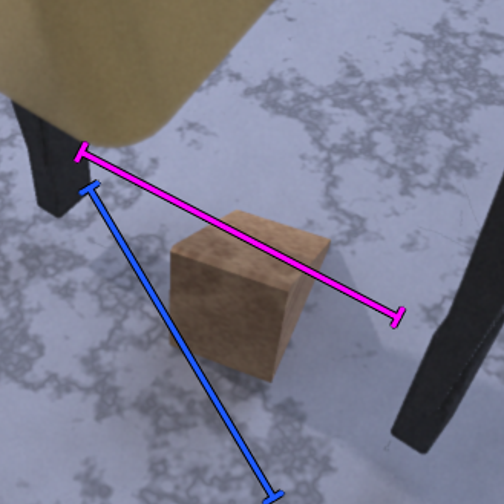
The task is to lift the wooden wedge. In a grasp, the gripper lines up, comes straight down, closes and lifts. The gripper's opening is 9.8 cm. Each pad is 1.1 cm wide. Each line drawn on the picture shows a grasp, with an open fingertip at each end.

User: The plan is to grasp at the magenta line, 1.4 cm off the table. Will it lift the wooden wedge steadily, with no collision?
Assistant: Yes
